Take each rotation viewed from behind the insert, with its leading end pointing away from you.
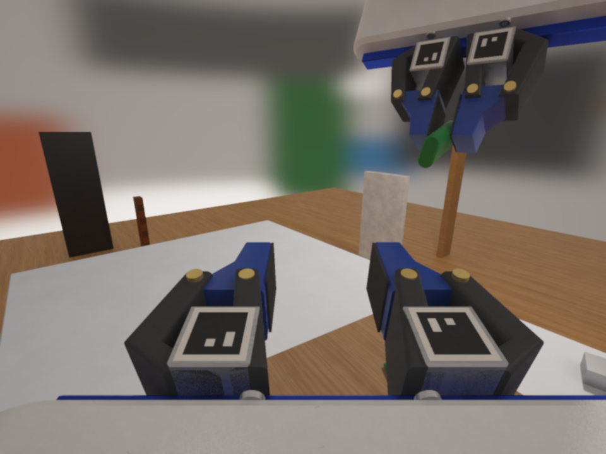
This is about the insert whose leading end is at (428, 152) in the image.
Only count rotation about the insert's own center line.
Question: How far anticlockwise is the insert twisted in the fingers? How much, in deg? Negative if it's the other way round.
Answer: 18
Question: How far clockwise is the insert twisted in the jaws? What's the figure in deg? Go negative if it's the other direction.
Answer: -18
